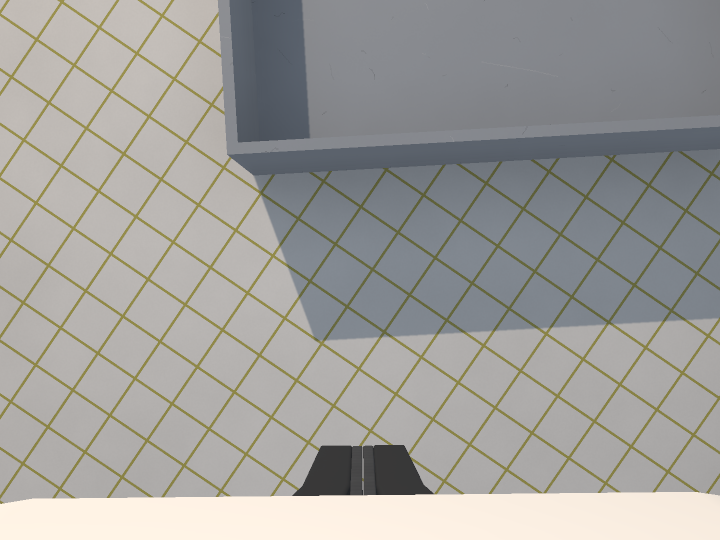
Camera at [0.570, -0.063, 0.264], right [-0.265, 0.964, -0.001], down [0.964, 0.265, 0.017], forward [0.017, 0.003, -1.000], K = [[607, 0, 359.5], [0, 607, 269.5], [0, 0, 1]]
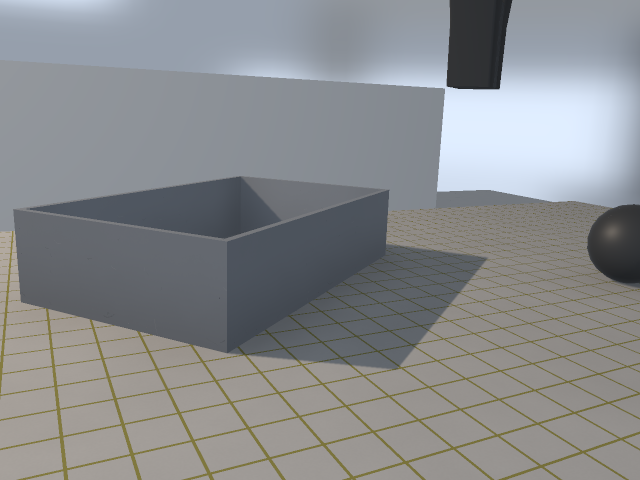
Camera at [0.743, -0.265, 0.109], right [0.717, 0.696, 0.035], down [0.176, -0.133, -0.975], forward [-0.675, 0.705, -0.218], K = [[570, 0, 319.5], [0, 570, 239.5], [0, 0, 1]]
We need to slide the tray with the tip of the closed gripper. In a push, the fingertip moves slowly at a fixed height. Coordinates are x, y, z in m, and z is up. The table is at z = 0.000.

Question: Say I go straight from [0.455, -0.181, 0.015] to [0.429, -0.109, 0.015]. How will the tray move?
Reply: It slides, and turns clockwise by about 10° (seen from above).

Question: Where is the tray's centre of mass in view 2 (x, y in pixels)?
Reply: [235, 249]
